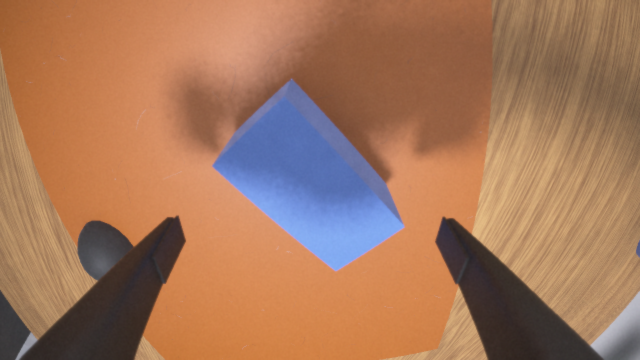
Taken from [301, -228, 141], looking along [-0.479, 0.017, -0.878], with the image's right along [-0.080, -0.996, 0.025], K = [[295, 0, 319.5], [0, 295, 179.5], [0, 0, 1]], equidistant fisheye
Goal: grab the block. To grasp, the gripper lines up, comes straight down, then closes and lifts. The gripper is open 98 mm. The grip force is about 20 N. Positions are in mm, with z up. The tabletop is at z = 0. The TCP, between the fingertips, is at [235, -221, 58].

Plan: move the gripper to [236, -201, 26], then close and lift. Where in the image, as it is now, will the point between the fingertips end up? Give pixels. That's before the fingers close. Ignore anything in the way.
[265, 188]

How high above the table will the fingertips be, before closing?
26 mm

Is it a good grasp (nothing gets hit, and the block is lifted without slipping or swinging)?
No

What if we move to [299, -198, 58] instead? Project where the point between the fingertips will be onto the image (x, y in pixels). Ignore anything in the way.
[207, 57]

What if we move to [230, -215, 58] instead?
[295, 244]

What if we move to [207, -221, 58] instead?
[317, 283]

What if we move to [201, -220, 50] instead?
[315, 278]

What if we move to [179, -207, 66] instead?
[292, 336]

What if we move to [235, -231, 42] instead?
[335, 205]

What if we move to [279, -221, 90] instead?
[287, 156]
